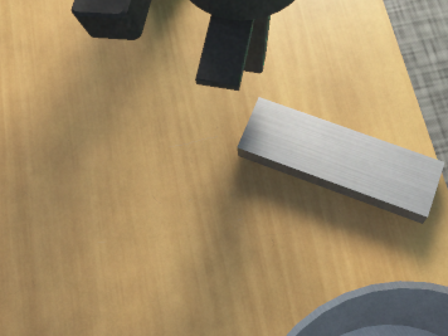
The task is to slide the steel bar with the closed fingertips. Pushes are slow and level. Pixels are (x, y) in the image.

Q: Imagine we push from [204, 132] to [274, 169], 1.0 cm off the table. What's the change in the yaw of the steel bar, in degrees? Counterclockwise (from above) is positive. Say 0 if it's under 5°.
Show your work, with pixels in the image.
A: In the image, it goes mostly right.
The center of mass is at [339, 159].
The push's line passes below the center of mass.
Pushing right, below the center of mass, turns it counterclockwise.
Answer: 13
